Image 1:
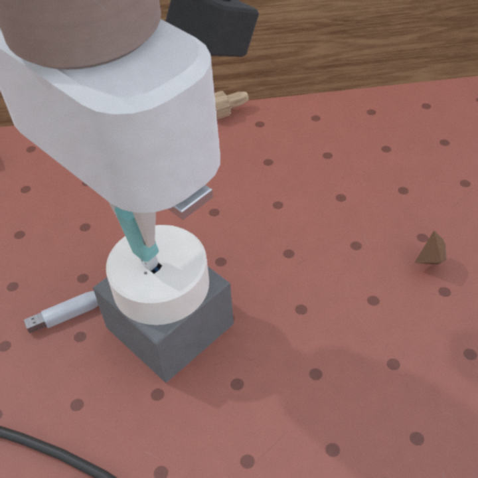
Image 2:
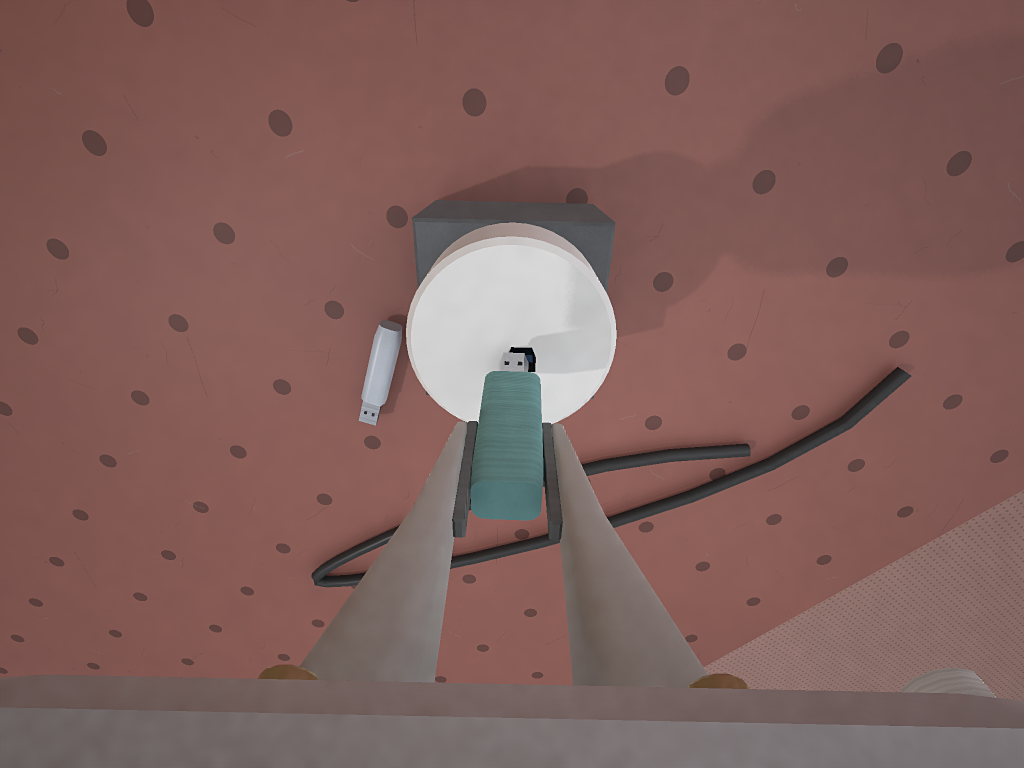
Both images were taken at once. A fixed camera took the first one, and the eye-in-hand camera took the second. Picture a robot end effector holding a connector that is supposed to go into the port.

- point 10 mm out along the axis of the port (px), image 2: (521, 376)
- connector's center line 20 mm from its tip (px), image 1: (142, 243)
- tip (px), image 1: (150, 263)
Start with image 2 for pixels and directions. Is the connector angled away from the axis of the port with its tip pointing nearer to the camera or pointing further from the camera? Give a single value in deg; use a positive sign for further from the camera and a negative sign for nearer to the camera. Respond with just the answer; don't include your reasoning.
-6.4
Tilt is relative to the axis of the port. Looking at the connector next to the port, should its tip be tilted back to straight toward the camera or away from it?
Its tip should be tilted back away from the camera.
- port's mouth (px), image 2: (521, 359)
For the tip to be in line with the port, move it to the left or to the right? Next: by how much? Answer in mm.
2.1 mm right
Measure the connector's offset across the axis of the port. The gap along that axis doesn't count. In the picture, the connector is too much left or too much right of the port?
Too much left
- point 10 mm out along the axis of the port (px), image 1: (151, 255)
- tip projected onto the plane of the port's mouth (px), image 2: (513, 361)
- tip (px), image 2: (513, 363)
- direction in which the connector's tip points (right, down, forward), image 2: [0.03, -0.57, 0.82]
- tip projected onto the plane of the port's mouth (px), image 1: (151, 265)
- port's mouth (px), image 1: (154, 266)
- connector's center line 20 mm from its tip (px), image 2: (511, 407)
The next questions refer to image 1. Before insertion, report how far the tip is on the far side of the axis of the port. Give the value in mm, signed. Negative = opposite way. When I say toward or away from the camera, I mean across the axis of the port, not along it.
1.5
